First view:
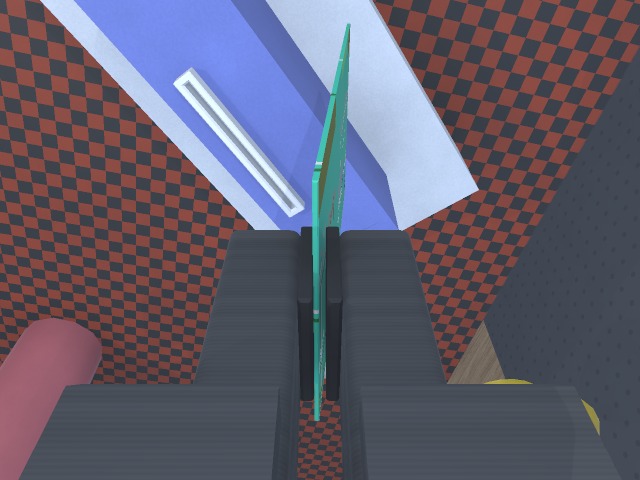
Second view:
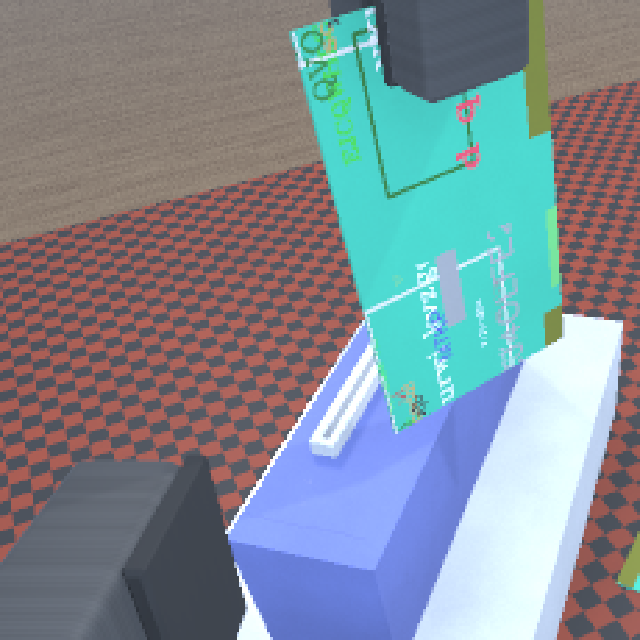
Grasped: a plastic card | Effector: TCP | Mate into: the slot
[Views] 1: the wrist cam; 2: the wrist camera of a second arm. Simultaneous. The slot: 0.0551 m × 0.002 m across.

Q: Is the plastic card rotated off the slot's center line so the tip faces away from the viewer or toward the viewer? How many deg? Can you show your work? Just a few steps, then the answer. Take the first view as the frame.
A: If it were straight, the plastic card would be seen about 22° from end-on
It's seen about 23° from end-on
Its tail end leans 23 - 22 = 1° away from the viewer, so its tip points toward the viewer
Answer: 1 deg toward

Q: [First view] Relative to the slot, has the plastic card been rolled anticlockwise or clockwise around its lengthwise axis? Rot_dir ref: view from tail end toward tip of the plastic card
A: clockwise

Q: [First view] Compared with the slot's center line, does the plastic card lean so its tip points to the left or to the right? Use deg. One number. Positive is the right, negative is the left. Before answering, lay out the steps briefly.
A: Tip at (345, 117)
50 mm back along its center line: (333, 206)
If it were straight, that would be at (355, 205)
The difference has a component of 21.5 px to the left
At about 4.48 px/mm, that's 21.5 / 4.48 = 4.8 mm
Its tail end leans asin(4.8 / 50) = 6° that way, so its tip points to the right
Answer: 6

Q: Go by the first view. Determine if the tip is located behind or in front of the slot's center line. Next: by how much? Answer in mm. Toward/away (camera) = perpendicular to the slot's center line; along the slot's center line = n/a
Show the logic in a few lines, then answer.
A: The first view: tip at (345, 117), slot at (244, 151)
The second view: tip at (483, 382), slot at (366, 367)
Let g be the gap along the axis, d the offset away from the first view's camera, and s the offset to the right in the first view
s ≈ 30.8 mm
In the first view it looks -18.8 mm out along the axis: 0.46 g + 0.87 d - 0.18 s = -18.8
In the second view it looks -8.8 mm out along the axis: 0.78 g - 0.19 d - 0.59 s = -8.8
Solving: g = 7.4 mm, d = -19.1 mm
Answer: 19.1 mm in front
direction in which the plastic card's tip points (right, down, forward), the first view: [0.10, -0.59, 0.80]
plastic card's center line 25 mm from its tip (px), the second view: (470, 294)
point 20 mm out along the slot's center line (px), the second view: (353, 306)
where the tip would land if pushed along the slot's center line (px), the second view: (485, 403)
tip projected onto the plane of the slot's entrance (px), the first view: (344, 109)
